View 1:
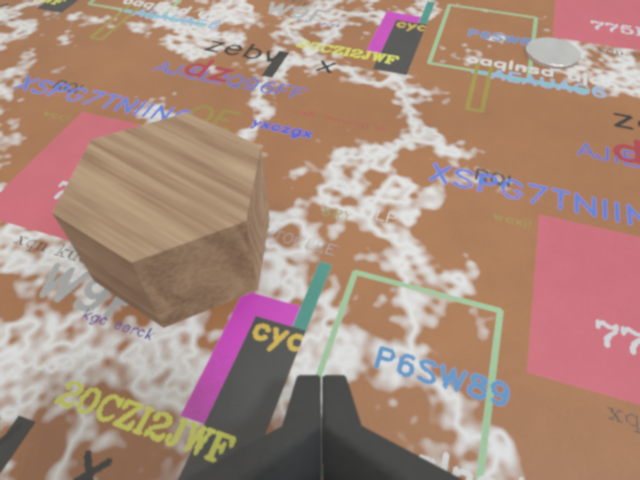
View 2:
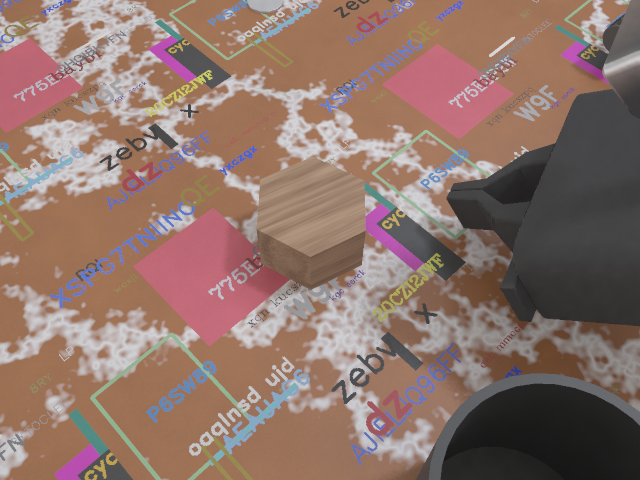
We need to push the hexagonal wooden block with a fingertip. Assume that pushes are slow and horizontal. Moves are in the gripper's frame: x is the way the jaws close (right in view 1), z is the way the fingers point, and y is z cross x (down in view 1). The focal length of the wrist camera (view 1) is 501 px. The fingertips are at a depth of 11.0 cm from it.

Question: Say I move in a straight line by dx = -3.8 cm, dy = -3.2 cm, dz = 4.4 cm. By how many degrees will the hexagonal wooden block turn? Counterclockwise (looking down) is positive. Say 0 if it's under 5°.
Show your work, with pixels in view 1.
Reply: The push goes from (321, 419) to (187, 232).
In view 1, it goes mostly up.
The center of mass is at (175, 215).
The push's line passes through the center of mass.
Pushing up, through the center of mass, slides it with almost no turn.
Answer: 0

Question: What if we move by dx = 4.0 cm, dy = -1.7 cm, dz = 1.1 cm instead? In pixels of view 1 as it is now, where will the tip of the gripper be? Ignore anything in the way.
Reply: (493, 327)

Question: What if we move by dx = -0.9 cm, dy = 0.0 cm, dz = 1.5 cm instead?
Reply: (284, 384)
